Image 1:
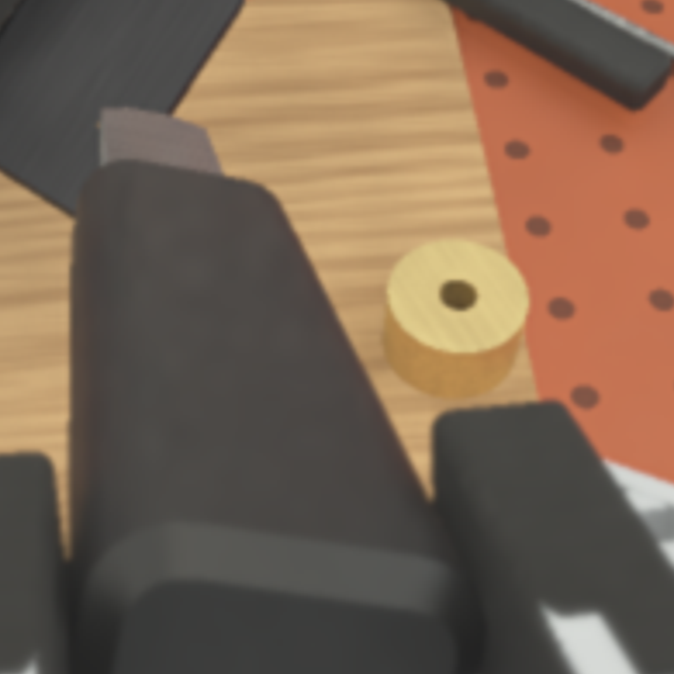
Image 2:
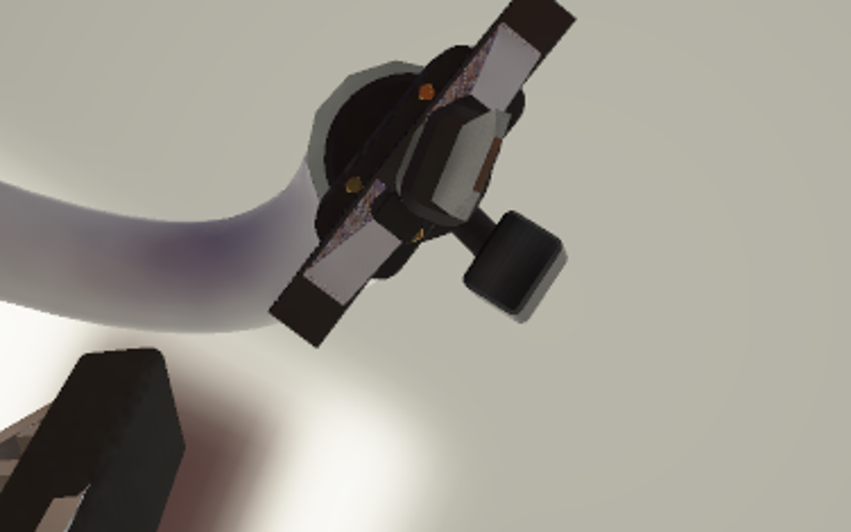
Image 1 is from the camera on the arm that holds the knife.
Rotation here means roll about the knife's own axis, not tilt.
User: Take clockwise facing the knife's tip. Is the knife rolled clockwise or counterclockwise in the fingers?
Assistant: Counterclockwise
